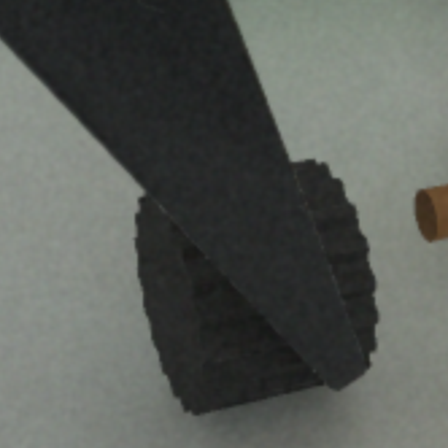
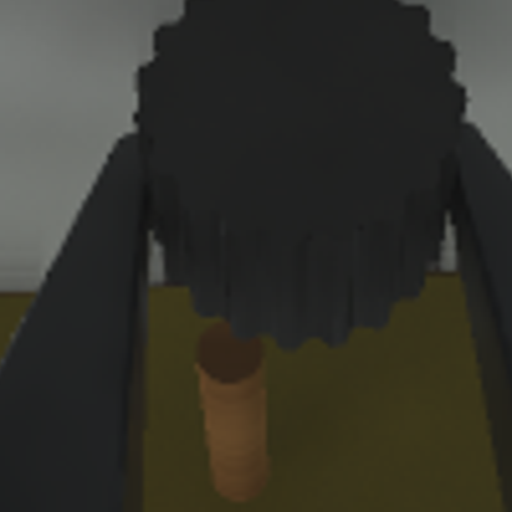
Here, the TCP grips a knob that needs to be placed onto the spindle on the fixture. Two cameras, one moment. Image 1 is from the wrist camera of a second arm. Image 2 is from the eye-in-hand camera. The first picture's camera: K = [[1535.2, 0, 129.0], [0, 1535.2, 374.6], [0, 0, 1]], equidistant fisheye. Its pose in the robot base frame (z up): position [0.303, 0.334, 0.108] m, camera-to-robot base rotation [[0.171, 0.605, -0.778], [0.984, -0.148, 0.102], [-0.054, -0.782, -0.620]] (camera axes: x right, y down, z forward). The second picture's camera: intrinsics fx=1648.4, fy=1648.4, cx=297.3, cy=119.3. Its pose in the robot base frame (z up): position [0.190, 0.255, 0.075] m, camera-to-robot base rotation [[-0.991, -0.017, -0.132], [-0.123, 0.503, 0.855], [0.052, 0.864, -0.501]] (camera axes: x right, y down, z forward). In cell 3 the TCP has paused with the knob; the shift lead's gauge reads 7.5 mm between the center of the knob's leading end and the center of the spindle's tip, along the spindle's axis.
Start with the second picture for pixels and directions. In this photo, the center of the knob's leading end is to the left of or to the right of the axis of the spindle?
Right
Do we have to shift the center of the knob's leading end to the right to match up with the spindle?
No
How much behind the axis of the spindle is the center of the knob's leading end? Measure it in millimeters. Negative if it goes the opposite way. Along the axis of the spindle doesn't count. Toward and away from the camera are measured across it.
8.8
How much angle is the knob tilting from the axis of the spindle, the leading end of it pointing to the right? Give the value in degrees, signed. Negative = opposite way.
0
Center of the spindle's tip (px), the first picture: (425, 215)
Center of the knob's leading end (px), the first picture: (333, 268)
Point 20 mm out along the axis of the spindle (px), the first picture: (243, 254)
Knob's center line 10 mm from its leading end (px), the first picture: (246, 287)
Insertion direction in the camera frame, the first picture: [0.96, -0.22, 0.19]
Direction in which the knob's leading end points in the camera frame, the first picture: [0.96, -0.22, 0.19]
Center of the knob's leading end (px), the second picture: (299, 213)
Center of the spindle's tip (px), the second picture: (229, 351)
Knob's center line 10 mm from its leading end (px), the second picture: (299, 154)
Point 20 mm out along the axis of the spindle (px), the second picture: (220, 246)
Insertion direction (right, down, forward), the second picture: [0.00, 0.50, 0.87]
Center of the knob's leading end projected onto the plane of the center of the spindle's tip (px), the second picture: (298, 253)
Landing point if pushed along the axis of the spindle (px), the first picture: (396, 254)
